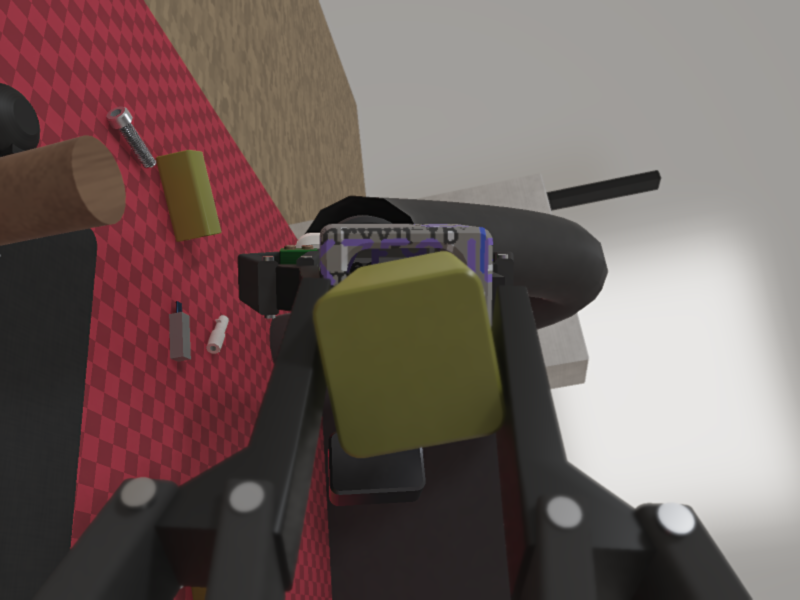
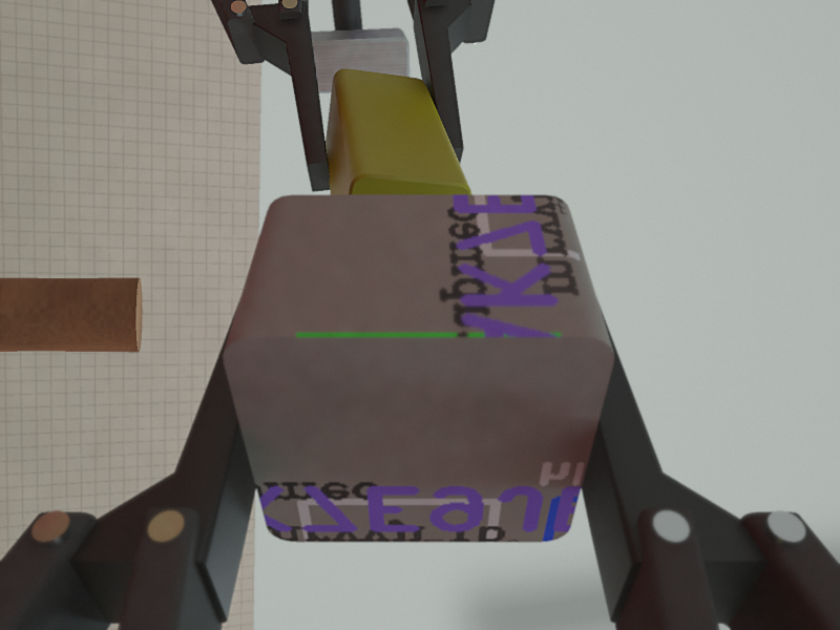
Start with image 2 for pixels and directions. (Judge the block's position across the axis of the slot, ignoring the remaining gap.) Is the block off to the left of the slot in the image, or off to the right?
It's off to the left.
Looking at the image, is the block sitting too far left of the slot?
Yes
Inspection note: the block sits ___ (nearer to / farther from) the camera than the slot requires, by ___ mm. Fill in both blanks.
Farther from, 3.3 mm
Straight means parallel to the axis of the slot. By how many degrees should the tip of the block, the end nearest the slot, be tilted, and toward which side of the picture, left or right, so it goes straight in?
9° to the left
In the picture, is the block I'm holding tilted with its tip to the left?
No
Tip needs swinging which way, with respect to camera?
Away from the camera.
